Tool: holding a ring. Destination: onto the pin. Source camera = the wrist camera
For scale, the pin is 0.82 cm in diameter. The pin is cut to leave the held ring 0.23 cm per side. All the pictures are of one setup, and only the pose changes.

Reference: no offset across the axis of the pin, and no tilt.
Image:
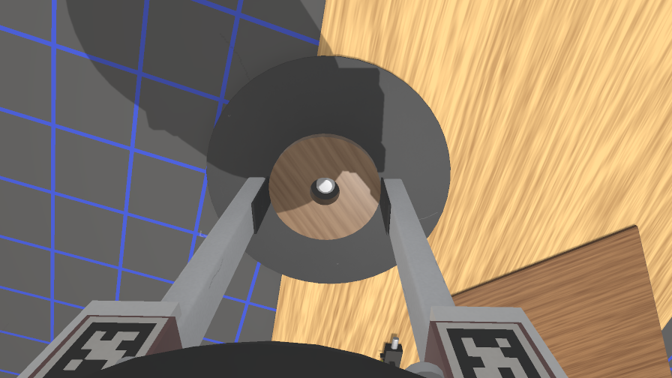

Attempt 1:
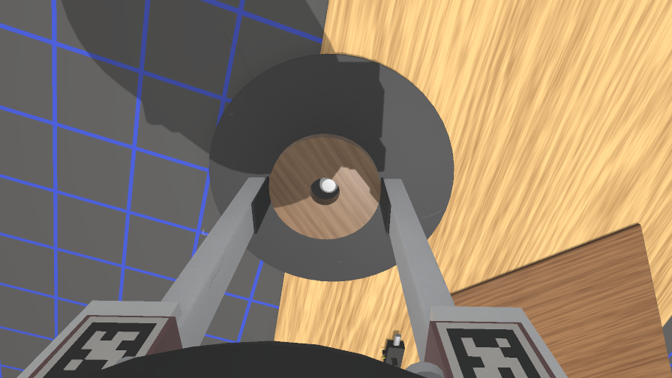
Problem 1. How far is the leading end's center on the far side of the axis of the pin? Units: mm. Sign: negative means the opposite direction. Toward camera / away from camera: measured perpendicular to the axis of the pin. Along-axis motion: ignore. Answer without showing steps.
0.5
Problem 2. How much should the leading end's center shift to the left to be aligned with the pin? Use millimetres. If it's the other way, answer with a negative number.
-1.5
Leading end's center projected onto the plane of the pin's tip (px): (325, 186)
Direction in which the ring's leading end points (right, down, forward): [0.02, -0.40, 0.91]

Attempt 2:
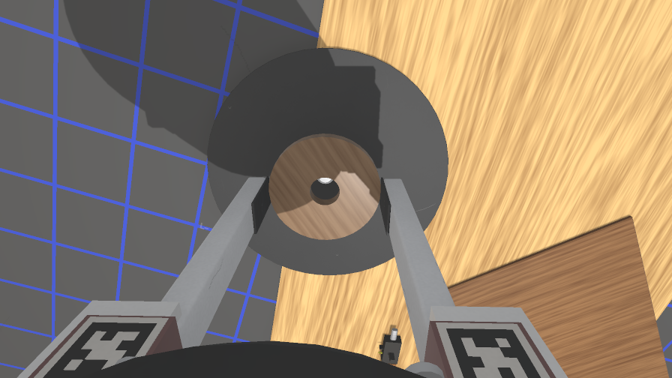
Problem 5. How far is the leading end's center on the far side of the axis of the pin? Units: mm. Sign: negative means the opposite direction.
3.1
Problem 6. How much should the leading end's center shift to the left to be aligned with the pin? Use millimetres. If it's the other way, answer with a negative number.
0.6
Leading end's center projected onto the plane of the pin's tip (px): (325, 182)
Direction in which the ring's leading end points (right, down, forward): [0.01, -0.39, 0.92]

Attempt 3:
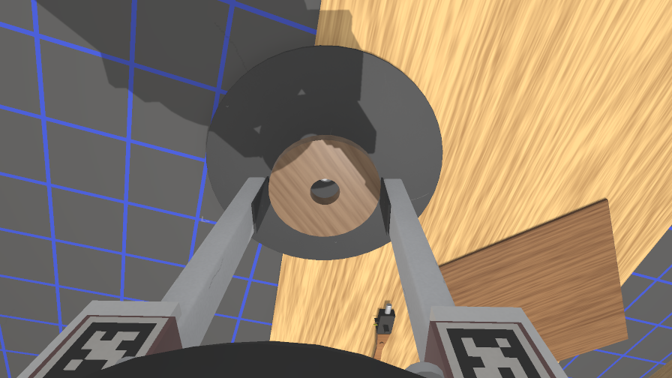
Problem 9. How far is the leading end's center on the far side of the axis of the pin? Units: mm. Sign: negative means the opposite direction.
0.4
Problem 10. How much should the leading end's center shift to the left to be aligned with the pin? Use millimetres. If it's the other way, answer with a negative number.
-0.9
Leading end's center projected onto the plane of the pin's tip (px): (324, 176)
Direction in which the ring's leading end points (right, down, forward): [-0.05, -0.50, 0.87]
